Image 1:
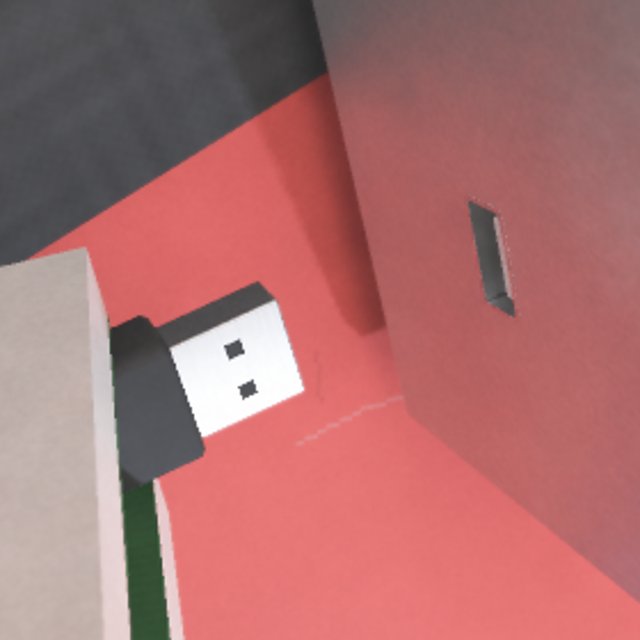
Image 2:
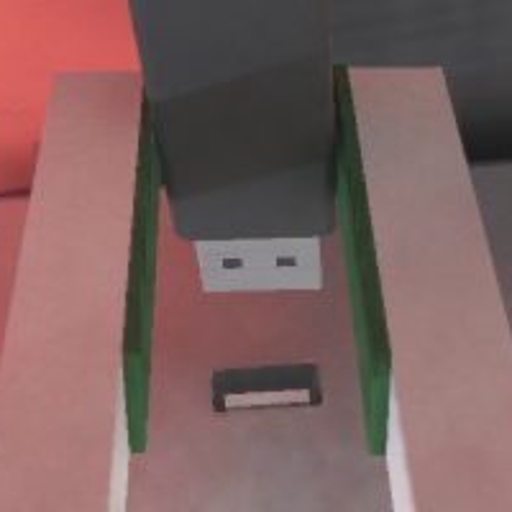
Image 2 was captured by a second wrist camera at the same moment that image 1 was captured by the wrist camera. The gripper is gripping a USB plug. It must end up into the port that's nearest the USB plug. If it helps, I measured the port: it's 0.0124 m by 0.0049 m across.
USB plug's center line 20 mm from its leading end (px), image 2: (248, 160)
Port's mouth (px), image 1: (492, 259)
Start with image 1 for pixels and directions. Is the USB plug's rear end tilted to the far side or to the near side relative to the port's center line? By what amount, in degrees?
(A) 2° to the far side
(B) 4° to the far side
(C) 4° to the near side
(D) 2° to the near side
B
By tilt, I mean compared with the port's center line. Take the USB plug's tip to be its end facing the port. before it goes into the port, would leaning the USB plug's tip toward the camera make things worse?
yes
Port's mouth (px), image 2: (266, 387)
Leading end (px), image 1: (282, 335)
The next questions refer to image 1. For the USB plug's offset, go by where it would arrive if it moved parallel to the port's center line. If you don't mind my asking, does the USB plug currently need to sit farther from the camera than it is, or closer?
closer
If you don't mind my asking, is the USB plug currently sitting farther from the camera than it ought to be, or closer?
farther
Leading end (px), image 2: (262, 271)
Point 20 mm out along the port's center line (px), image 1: (318, 336)
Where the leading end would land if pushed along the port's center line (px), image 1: (473, 250)
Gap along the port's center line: 23 mm
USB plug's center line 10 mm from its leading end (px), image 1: (194, 375)
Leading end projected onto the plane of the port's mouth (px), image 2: (262, 362)
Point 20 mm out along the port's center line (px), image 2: (266, 309)
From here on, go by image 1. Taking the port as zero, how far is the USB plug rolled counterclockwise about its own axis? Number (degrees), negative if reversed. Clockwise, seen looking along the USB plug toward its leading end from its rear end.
-4
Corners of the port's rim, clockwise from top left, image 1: (467, 199), (498, 214), (517, 319), (486, 301)
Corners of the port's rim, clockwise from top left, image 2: (210, 370), (317, 362), (323, 405), (213, 412)
